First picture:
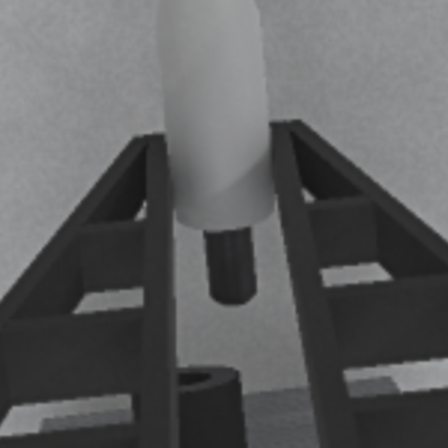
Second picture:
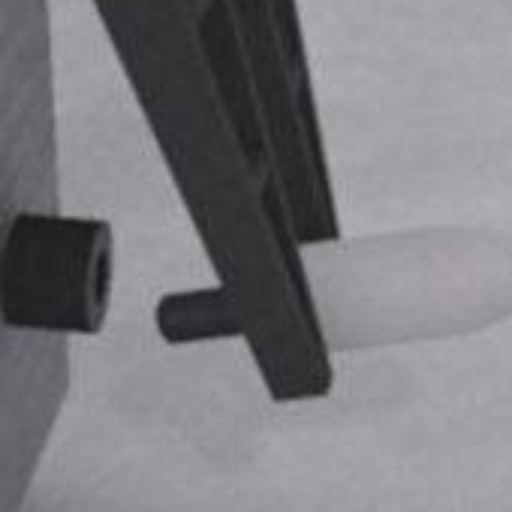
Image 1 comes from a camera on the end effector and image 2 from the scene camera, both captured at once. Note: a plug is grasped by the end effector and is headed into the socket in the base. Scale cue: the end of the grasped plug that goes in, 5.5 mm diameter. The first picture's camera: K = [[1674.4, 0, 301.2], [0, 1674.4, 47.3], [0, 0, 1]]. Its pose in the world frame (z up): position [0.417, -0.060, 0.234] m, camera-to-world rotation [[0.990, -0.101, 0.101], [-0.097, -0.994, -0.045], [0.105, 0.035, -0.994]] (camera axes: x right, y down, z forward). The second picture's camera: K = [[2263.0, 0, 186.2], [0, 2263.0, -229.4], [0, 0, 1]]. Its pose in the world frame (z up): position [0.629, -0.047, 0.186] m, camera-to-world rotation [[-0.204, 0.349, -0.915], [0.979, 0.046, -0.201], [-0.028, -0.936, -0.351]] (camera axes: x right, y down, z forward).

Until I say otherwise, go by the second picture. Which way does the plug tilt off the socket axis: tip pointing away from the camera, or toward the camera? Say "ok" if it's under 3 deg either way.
Away
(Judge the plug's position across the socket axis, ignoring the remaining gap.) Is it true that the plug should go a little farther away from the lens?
Yes
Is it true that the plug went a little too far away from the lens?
No
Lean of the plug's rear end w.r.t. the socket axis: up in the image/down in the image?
Up
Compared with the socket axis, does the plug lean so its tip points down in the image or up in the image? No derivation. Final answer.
Down
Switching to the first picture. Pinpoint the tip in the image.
(234, 299)
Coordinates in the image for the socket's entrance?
(185, 379)
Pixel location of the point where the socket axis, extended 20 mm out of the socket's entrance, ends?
(167, 205)
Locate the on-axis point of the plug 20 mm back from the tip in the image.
(218, 135)
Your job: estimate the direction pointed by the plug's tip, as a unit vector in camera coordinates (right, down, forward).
[0.08, 0.95, 0.30]
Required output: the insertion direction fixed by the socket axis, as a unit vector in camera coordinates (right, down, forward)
[0.10, 0.99, 0.05]
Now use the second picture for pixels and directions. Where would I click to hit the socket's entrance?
(100, 277)
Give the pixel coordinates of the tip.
(161, 320)
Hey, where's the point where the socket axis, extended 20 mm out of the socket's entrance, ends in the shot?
(276, 293)
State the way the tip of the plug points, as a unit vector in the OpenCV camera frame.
[-0.94, 0.20, 0.27]
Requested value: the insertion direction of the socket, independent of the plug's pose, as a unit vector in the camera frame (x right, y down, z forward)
[-0.98, -0.05, 0.20]
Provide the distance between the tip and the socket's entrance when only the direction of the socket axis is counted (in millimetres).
8.5
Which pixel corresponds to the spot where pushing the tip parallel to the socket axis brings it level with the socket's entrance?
(86, 313)
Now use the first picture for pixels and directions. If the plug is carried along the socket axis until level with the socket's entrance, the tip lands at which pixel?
(241, 371)
